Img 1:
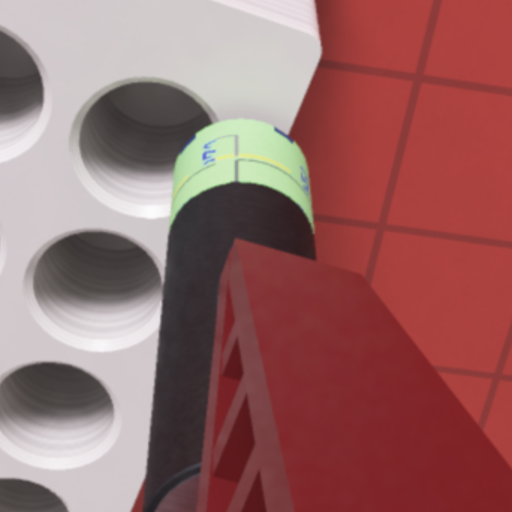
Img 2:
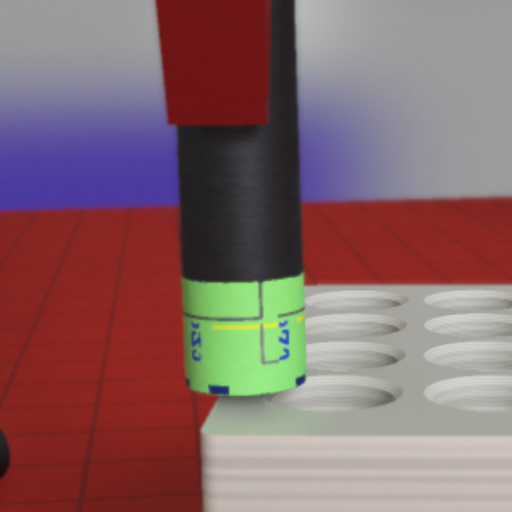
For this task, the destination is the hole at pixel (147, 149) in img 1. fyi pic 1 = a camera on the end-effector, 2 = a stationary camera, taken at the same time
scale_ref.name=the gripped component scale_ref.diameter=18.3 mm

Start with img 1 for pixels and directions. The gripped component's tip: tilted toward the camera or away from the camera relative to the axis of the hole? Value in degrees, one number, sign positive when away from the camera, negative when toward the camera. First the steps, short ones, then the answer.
If it were straight, the gripped component would be seen about 28° from end-on
It's seen about 30° from end-on
Its back end leans 30 - 28 = 2° away from the camera, so its tip points toward the camera
So: -2
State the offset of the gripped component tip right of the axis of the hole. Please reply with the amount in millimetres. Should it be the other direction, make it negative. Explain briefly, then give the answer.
Tip at (241, 178), hole at (147, 149)
Gap along the axis ≈ 1.6 mm
Pushed straight in, it lands at (241, 172)
Its miss has a component of 95.0 px right
Scale that way ≈ 7.35 px/mm
Offset = 95.0 / 7.35 = 12.9 mm
So: 12.9
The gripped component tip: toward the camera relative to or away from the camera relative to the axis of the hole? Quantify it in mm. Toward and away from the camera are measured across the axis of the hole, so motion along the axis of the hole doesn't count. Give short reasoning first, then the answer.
Img 1: tip at (241, 178), hole at (147, 149)
Img 2: tip at (246, 383), hole at (333, 392)
Let g be the gap along the axis, d the offset away from img 1's camera, and s the offset to the right in img 1
s ≈ 12.9 mm
In img 1 it looks 1.8 mm out along the axis: 0.45 g + 0.89 d - 0.08 s = 1.8
In img 2 it looks 1.5 mm out along the axis: 0.97 g + 0.25 d - 0.05 s = 1.5
Solving: g = 1.6 mm, d = 2.4 mm
So: Away, 2.4 mm
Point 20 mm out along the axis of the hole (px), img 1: (135, 223)
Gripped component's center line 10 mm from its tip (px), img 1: (241, 216)
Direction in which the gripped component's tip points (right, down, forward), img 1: [-0.01, -0.52, 0.85]
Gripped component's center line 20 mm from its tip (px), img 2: (242, 252)
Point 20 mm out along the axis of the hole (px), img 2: (331, 262)
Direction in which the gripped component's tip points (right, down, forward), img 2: [0.03, 1.00, 0.09]
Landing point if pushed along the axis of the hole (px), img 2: (246, 393)
